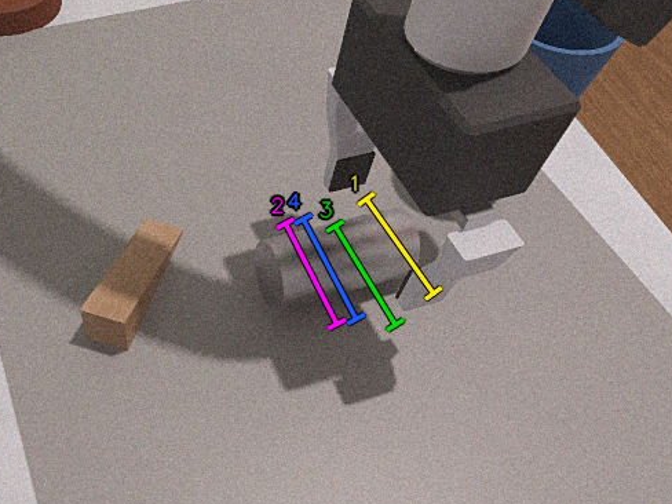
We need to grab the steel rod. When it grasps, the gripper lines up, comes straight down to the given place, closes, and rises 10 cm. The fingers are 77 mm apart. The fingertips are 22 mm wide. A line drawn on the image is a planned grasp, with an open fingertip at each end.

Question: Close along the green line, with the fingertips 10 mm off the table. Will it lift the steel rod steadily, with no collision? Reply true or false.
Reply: true
